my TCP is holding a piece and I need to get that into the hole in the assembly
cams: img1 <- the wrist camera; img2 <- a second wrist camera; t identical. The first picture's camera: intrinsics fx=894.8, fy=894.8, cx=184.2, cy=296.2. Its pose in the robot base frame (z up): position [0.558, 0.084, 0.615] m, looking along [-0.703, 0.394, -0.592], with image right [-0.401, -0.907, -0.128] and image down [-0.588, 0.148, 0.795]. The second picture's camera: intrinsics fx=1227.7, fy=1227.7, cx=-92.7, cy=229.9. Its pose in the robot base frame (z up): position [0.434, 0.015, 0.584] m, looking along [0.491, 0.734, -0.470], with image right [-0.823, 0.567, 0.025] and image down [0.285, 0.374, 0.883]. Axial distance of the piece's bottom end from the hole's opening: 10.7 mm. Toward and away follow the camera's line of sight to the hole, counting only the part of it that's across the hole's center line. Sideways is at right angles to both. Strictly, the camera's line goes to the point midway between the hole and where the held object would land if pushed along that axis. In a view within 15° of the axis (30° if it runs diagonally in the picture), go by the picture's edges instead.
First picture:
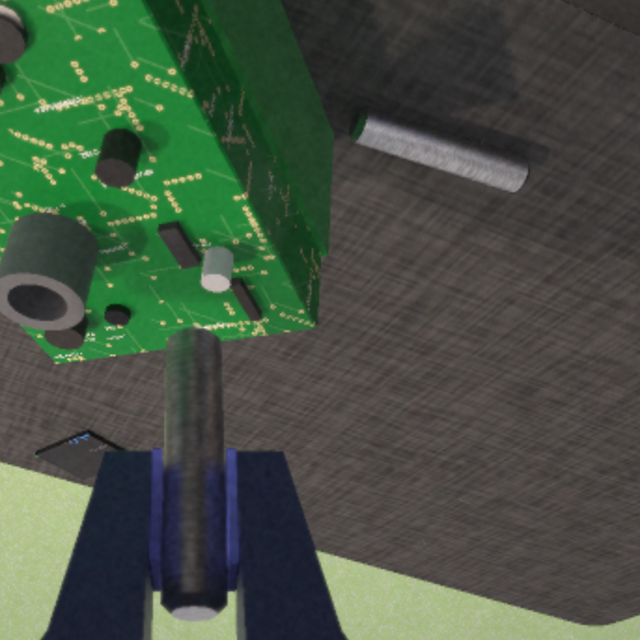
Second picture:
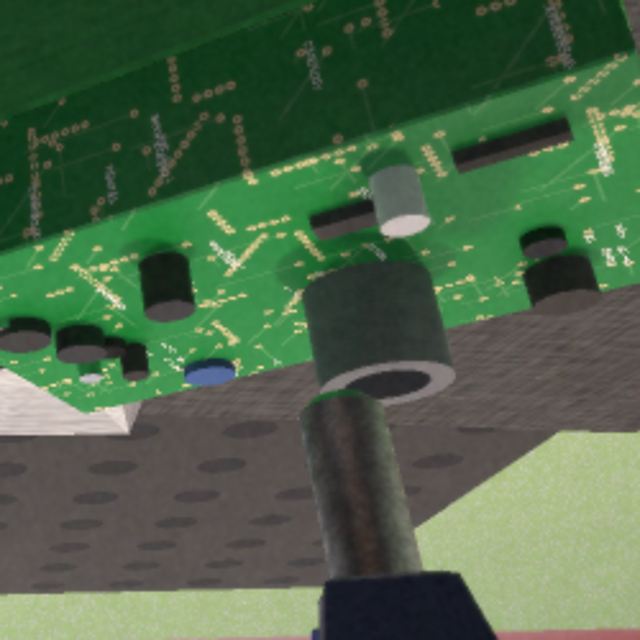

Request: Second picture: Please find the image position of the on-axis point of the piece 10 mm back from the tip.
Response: [359, 497]
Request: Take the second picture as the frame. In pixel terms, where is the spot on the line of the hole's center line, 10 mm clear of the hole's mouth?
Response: [404, 465]
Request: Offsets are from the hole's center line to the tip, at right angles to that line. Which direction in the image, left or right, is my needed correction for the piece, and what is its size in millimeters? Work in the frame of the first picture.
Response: Left, 24.6 mm
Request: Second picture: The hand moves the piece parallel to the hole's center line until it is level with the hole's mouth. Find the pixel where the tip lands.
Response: [318, 303]
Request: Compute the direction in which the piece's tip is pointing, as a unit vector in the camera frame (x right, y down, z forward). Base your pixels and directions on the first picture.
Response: [0.00, -0.80, 0.60]
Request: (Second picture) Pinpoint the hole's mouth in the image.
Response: [386, 385]
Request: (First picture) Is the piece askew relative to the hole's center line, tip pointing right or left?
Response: left
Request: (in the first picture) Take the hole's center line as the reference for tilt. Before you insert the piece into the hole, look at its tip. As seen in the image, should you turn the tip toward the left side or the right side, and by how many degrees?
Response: The right side, 7 degrees
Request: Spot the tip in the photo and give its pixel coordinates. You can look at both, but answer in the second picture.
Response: [338, 402]
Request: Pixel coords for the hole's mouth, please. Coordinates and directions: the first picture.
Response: [37, 303]
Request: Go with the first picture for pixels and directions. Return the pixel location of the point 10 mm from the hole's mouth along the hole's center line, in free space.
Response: [23, 353]
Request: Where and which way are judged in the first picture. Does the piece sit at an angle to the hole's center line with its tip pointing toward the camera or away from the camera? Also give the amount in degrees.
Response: 1 deg away
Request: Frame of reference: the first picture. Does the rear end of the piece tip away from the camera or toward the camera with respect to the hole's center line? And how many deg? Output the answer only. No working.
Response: 1 deg toward
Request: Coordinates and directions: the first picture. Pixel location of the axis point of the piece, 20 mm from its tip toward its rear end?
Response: [194, 463]
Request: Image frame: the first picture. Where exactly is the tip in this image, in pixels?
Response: [193, 337]
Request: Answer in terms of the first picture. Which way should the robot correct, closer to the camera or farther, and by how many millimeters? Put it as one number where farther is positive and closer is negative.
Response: +15.7 mm
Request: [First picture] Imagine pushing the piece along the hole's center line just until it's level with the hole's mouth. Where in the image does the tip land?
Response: [202, 279]
